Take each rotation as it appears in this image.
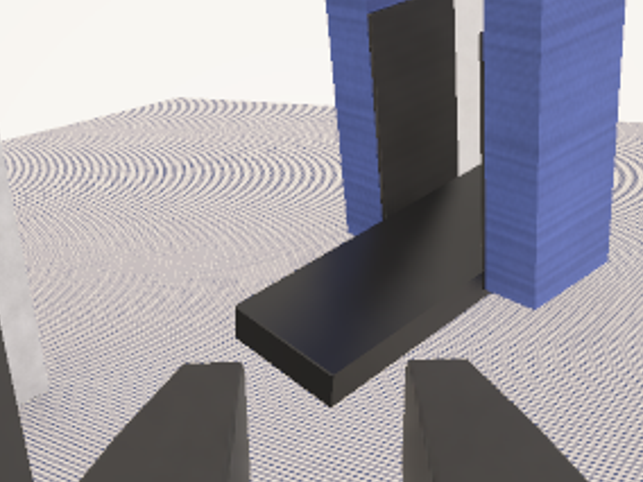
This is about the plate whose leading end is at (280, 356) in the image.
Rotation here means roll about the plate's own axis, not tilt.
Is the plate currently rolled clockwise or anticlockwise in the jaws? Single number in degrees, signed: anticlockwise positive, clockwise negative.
-12
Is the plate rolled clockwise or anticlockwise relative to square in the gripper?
Clockwise
